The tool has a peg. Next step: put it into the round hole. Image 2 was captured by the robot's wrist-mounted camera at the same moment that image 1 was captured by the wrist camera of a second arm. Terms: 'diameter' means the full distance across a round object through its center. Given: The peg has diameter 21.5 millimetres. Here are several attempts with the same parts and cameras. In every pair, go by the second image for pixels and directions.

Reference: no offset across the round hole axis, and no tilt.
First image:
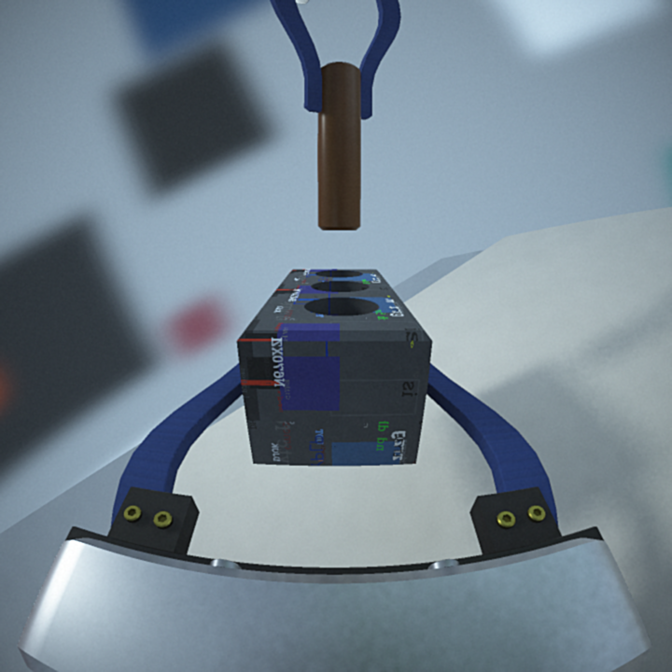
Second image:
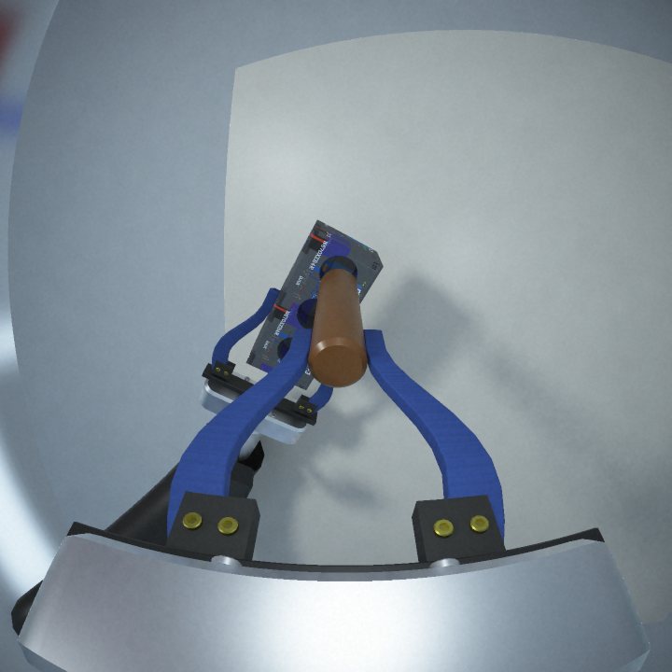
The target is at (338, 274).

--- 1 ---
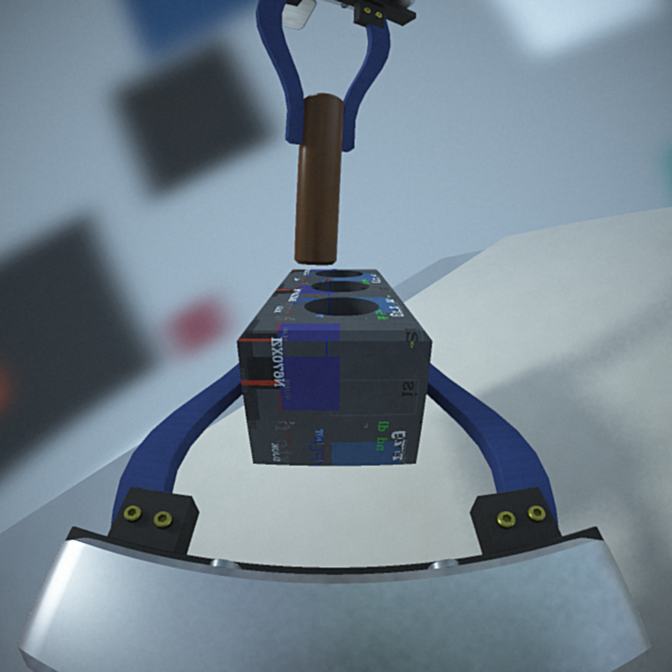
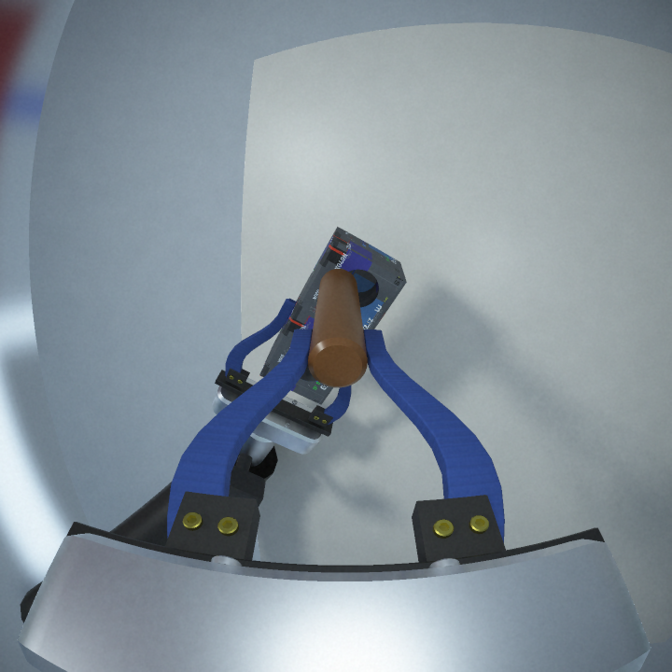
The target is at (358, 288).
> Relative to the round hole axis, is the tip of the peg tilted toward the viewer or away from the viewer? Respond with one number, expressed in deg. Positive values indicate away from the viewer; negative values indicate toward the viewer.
+2

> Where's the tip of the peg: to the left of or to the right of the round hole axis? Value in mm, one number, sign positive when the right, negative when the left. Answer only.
-11.9

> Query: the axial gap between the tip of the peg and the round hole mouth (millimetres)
5.3

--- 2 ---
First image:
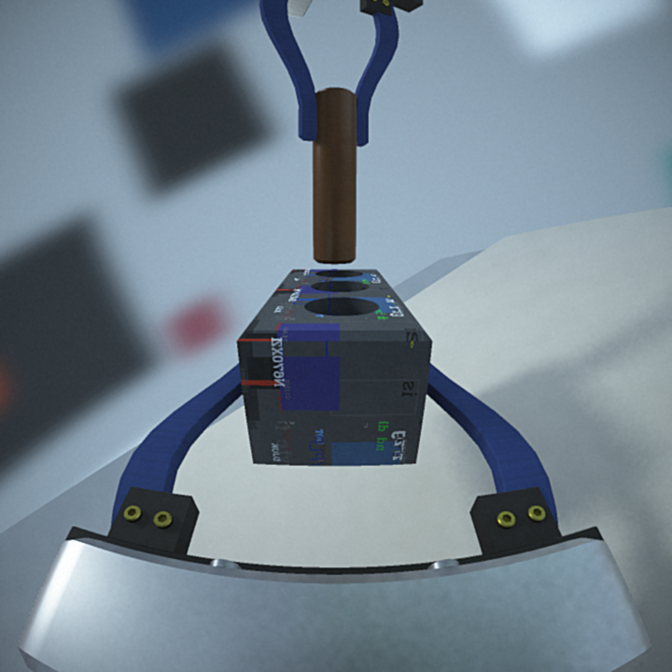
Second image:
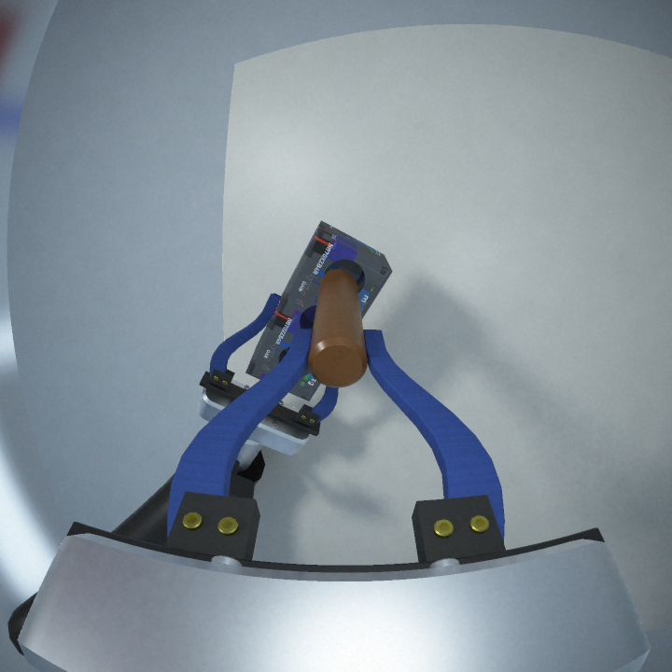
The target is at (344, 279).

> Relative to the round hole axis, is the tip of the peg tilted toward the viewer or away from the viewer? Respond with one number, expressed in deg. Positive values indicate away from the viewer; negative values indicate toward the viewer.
0

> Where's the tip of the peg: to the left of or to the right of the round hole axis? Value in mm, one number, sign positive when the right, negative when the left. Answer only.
-3.6

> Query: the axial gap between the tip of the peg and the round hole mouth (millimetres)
6.3
